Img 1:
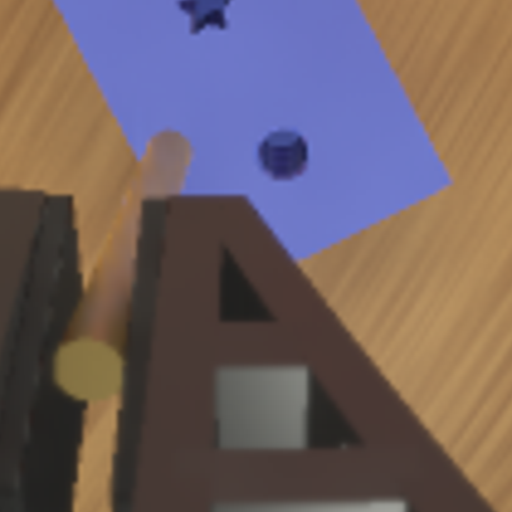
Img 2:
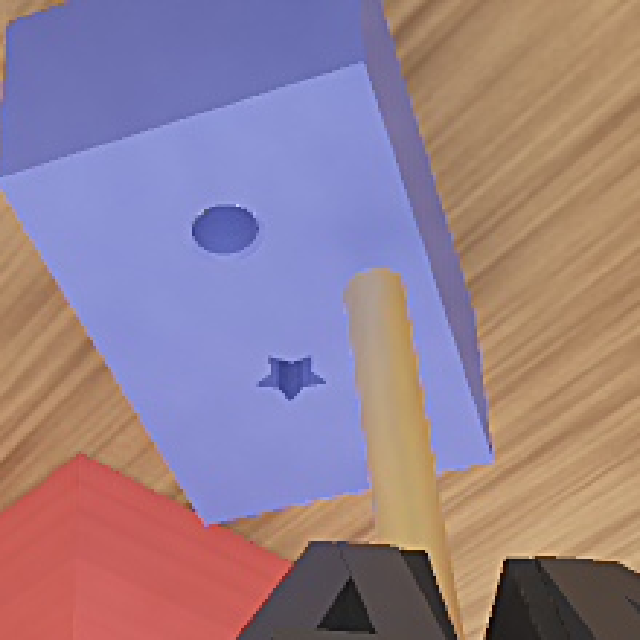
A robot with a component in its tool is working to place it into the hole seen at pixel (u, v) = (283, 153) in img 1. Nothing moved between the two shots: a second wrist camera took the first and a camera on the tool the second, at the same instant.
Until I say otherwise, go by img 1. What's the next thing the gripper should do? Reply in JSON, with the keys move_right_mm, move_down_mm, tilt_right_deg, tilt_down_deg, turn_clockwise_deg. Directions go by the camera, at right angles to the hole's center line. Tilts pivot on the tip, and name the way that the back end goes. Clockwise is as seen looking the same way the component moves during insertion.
{"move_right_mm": 10.0, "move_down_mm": 0.9, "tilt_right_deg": 2, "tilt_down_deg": -4, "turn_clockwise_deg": 0}
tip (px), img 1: x=169, y=151
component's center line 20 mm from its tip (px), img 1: x=140, y=231
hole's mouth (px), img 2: x=225, y=234
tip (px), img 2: x=373, y=290
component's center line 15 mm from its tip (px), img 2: x=399, y=461
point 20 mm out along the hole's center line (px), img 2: x=230, y=474
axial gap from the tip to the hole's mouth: 0.0032 m
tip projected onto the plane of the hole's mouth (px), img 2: x=370, y=255
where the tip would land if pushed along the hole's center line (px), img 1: x=172, y=143
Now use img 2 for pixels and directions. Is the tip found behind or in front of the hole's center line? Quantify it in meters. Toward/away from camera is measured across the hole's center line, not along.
0.0031 m behind
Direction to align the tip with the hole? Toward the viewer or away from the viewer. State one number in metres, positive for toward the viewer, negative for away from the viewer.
0.0031
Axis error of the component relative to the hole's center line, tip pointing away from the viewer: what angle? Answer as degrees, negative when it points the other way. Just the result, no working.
3
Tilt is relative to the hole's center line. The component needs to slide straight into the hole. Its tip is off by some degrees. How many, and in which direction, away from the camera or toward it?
3 degrees, away from the camera.
